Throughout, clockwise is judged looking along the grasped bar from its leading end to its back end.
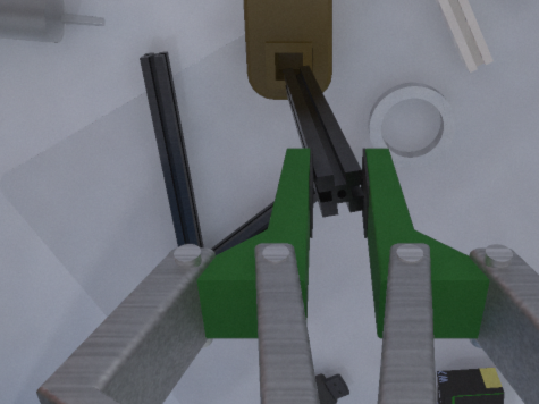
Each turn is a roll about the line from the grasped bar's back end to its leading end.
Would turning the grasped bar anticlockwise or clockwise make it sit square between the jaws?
Anticlockwise
